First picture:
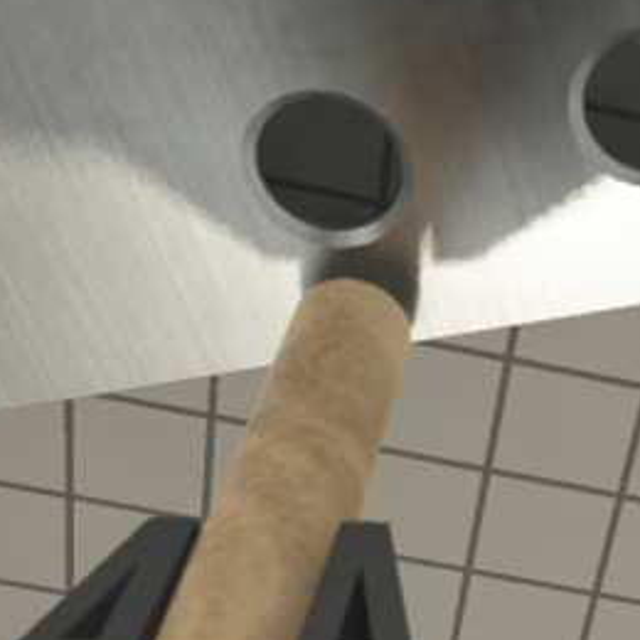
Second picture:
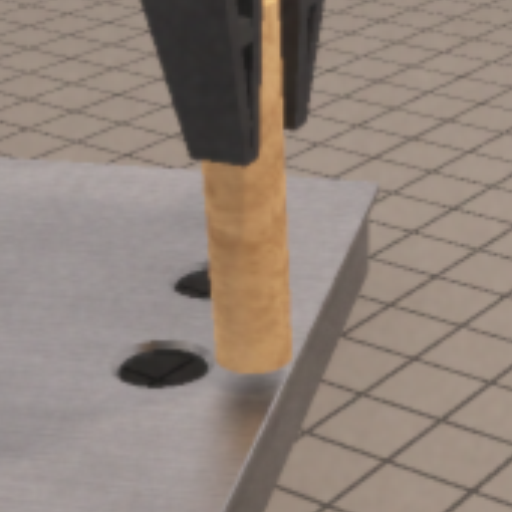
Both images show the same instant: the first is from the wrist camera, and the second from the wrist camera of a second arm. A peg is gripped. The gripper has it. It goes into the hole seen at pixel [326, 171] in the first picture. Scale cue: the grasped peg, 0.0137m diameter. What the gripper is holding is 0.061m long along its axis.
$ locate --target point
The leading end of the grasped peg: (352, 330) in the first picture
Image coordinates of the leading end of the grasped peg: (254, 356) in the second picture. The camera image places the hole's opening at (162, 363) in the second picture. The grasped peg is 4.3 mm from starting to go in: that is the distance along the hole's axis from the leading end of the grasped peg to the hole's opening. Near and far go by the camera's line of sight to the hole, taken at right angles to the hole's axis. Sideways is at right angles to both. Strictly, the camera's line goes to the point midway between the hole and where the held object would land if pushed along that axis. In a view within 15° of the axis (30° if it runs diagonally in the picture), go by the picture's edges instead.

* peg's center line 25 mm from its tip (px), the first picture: (306, 459)
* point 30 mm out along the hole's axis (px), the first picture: (264, 313)
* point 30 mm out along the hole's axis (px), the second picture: (147, 205)
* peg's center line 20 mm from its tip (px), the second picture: (248, 250)
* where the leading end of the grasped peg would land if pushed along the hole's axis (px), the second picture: (255, 377)
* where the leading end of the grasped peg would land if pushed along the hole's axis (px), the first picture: (359, 311)
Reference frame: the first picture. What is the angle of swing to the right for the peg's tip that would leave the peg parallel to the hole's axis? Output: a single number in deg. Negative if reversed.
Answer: 0
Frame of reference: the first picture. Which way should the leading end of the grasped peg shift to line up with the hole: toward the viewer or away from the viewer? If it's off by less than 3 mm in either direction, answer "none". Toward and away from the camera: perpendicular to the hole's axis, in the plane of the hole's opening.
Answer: toward
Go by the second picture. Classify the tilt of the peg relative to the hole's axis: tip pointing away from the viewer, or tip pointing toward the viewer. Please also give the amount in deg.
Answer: 0 deg
